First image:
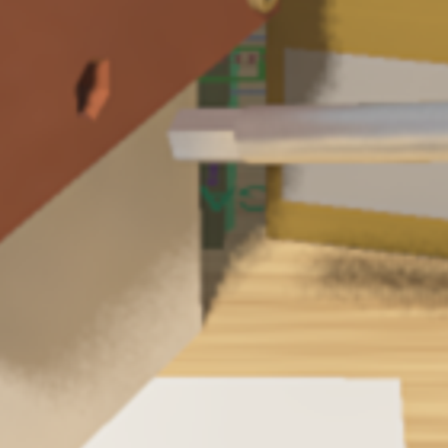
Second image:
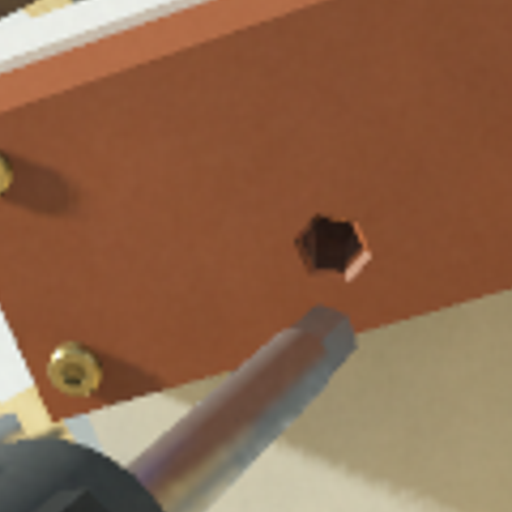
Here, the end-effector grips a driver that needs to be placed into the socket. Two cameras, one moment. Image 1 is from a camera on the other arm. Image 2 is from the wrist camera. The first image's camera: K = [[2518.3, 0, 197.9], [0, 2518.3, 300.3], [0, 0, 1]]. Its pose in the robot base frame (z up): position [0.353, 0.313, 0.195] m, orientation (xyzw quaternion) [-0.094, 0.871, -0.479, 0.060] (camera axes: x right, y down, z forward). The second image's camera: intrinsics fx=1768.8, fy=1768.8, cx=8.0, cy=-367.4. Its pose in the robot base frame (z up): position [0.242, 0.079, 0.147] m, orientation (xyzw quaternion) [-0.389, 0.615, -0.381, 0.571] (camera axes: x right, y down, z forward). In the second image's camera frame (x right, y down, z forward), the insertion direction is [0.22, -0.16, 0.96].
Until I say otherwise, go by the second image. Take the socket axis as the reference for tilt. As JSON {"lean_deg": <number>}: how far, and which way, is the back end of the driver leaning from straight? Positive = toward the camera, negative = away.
{"lean_deg": 13}
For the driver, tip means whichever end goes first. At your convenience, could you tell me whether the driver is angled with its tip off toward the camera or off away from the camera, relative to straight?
Away
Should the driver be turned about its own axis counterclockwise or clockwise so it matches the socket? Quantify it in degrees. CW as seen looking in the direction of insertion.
Counterclockwise, 2°
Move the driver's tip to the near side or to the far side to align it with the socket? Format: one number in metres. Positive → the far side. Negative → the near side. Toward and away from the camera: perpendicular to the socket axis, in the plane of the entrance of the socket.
-0.003
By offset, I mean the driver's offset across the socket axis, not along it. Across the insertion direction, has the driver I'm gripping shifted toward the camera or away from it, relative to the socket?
It has shifted away from the camera.
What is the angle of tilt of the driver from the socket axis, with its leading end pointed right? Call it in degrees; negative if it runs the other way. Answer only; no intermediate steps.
15
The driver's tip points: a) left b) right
b
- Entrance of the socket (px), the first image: [92, 88]
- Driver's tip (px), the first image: [183, 135]
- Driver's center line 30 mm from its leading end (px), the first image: [401, 132]
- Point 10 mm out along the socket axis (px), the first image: [169, 107]
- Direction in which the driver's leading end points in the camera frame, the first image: [-0.76, -0.03, 0.65]
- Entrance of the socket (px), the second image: [332, 248]
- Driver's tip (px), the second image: [328, 335]
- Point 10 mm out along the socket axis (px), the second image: [328, 297]
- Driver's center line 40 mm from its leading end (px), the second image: [186, 470]
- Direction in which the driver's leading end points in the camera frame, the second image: [0.44, 0.09, 0.89]
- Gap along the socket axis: 0.012 m
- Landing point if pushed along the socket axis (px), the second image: [333, 272]
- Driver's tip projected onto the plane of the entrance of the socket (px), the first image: [89, 111]
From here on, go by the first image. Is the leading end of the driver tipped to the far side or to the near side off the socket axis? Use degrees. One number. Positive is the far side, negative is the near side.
16
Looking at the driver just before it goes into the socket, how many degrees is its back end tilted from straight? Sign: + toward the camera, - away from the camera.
+16°
